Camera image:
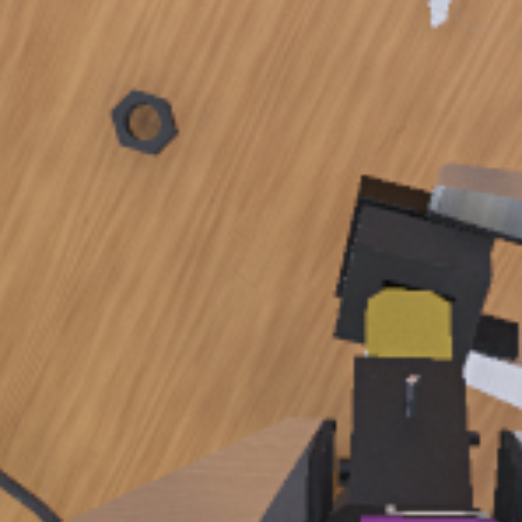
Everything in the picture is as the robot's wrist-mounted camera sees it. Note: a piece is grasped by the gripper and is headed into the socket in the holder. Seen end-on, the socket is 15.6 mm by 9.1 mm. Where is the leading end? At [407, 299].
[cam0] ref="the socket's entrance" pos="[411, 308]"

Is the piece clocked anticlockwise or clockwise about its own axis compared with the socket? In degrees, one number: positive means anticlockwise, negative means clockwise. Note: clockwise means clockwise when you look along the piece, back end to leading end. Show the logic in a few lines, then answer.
Across its leading end, its midline runs from [385, 299] to [428, 300]
Matched to the socket, that would run from [386, 295] to [427, 303]
So it's rolled about 11° anticlockwise
=> 11
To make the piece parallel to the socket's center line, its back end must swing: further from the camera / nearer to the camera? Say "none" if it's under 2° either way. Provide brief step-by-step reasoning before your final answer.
Leading end at [407, 299]
50 mm back along its center line: [409, 509]
If it were straight, that would be at [395, 441]
The difference has a component of 73.3 px further from the camera
At about 5.56 px/mm, that's 73.3 / 5.56 = 13.2 mm
Its back end leans asin(13.2 / 50) = 15° that way, so its leading end points nearer to the camera
=> nearer
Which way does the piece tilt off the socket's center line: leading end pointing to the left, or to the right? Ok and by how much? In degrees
left, 3°
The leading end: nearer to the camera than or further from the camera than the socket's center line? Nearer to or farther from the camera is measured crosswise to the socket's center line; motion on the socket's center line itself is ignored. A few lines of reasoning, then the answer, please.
Leading end at [407, 299], socket at [411, 308]
Gap along the axis ≈ 5.4 mm
Pushed straight in, it lands at [407, 288]
Its miss has a component of 20.3 px nearer to the camera
Scale that way ≈ 4.82 px/mm
Offset = 20.3 / 4.82 = 4.2 mm
=> nearer
